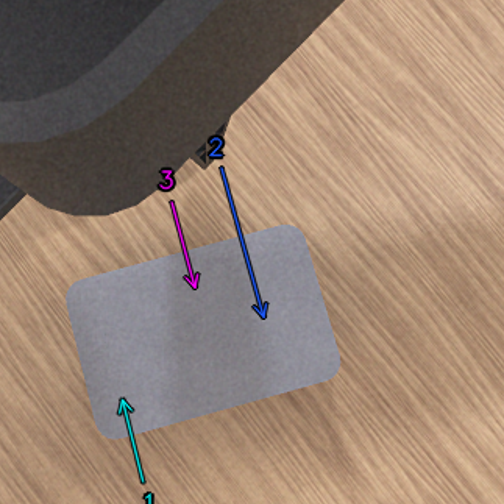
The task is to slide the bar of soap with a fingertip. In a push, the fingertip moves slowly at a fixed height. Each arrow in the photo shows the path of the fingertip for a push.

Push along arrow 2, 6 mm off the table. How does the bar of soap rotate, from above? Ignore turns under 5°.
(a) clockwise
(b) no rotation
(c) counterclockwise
a
